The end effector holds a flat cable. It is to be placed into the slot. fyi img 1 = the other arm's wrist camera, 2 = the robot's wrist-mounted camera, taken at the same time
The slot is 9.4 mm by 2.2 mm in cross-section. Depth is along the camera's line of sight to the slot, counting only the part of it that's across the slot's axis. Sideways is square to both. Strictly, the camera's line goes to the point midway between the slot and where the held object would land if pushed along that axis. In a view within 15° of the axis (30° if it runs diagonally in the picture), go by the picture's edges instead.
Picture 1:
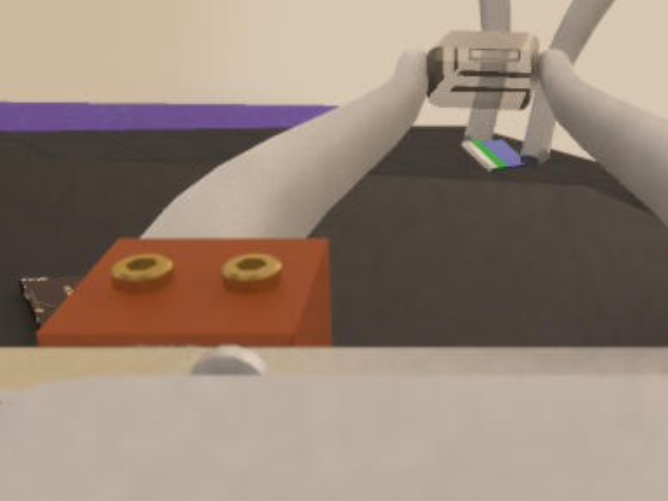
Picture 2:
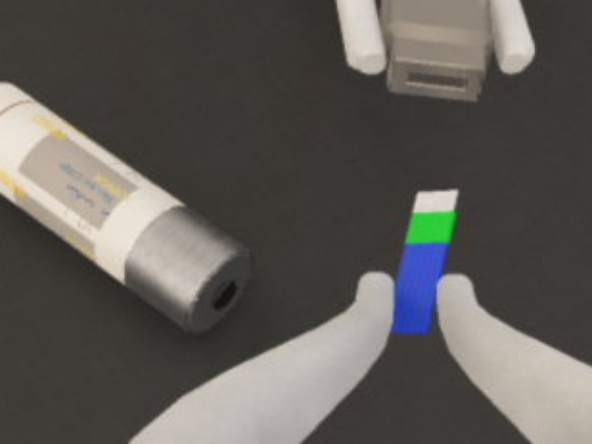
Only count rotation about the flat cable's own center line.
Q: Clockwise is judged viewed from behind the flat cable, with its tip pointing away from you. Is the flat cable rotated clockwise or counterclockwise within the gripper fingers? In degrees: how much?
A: counterclockwise, 30°

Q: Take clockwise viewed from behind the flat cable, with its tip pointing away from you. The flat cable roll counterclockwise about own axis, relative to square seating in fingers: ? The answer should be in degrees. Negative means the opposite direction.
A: 30

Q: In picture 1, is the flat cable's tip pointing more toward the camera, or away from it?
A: toward
